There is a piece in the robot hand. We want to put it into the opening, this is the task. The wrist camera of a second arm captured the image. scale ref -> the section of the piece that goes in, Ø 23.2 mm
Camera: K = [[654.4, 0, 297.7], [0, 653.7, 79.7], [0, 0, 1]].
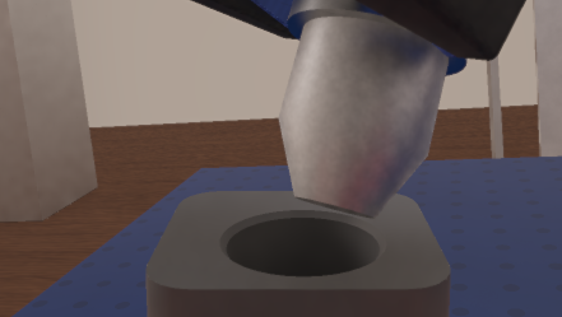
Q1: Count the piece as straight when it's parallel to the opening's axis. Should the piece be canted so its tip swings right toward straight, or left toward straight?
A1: Right
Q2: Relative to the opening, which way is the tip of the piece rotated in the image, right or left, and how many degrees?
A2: Left, 14 degrees
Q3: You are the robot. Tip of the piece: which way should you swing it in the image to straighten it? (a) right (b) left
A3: a
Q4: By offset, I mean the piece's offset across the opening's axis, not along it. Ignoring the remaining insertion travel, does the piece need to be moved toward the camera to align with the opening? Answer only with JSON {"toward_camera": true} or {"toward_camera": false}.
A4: {"toward_camera": false}
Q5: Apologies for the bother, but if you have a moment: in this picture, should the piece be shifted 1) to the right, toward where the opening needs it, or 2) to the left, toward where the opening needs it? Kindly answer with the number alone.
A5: 2
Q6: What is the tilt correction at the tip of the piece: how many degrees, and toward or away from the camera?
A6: 23° away from the camera
